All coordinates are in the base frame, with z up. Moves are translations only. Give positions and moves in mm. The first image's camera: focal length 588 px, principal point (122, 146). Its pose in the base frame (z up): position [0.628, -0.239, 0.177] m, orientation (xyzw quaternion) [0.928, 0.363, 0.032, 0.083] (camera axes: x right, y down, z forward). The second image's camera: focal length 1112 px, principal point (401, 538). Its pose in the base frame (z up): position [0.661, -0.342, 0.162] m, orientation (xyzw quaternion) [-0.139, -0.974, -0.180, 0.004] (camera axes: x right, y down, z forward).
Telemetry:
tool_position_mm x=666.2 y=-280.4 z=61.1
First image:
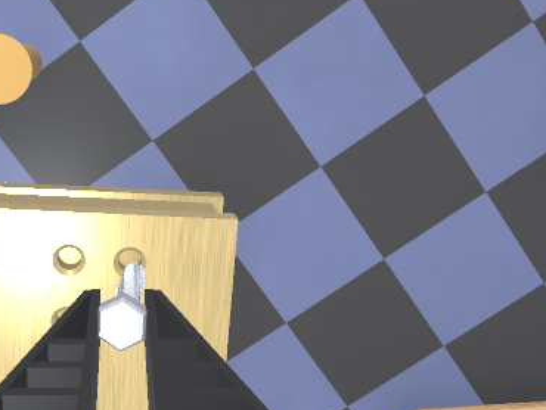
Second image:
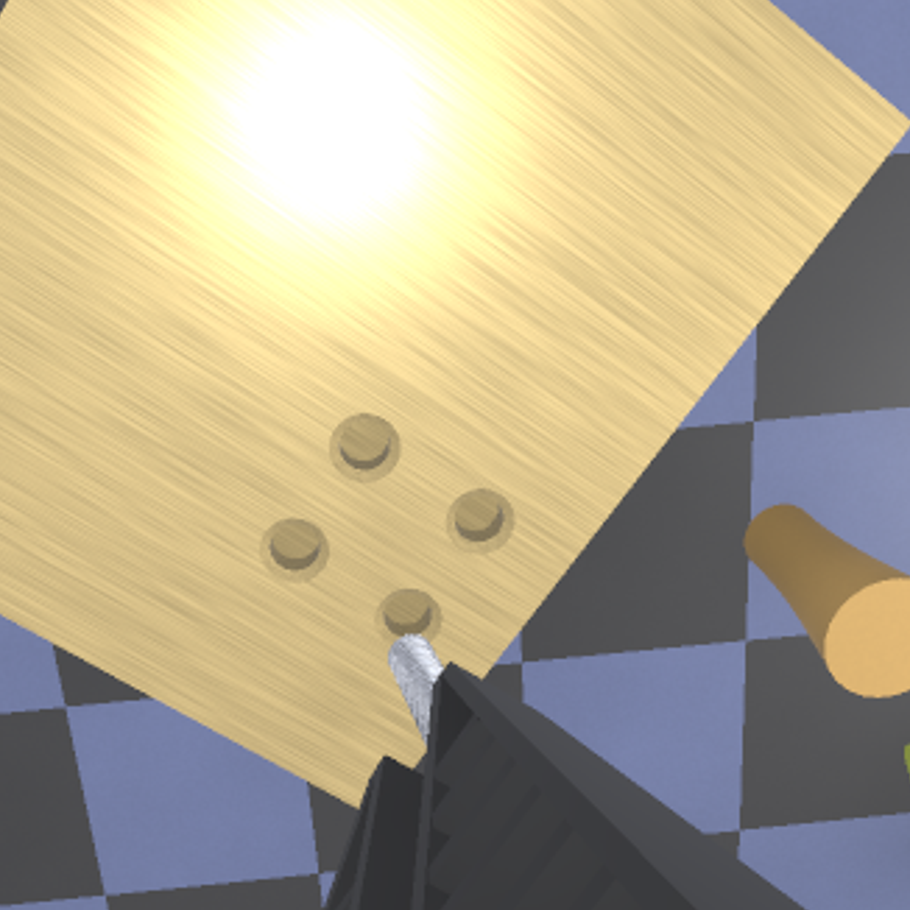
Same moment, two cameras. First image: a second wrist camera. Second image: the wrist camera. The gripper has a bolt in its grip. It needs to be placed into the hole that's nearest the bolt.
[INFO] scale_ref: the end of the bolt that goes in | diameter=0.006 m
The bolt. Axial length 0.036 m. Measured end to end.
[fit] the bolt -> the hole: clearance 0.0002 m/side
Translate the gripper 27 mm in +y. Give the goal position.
x=666.2 y=-253.4 z=61.1

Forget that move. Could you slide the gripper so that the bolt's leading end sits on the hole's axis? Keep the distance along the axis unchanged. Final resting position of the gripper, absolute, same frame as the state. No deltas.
x=665.6 y=-281.4 z=61.1
